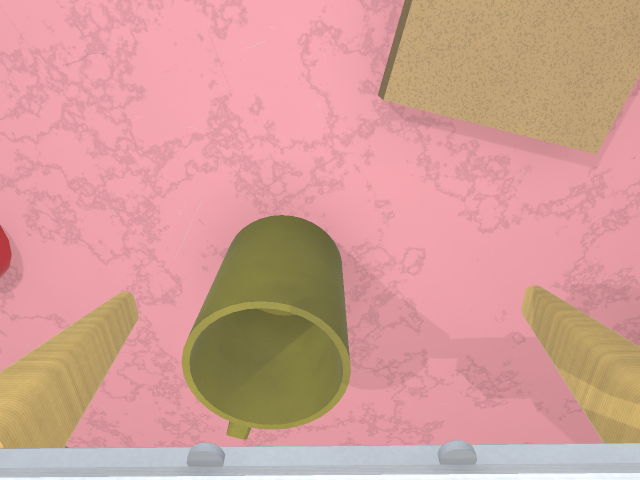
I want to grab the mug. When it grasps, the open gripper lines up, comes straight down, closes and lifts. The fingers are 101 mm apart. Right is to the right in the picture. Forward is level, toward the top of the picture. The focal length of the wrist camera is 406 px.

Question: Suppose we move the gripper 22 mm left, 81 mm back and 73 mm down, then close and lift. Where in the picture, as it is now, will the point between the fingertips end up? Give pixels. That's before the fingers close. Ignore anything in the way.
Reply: (281, 351)

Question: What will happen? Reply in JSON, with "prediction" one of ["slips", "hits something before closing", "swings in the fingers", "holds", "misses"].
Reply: {"prediction": "holds"}
